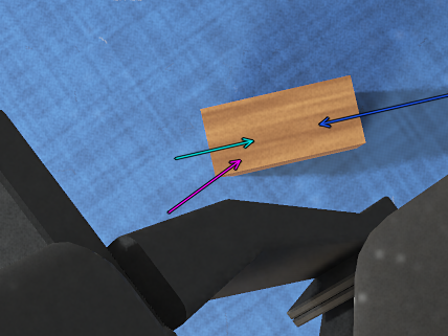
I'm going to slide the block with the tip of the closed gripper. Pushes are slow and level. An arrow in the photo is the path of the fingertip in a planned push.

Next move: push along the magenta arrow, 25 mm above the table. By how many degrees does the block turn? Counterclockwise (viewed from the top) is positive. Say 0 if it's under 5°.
0
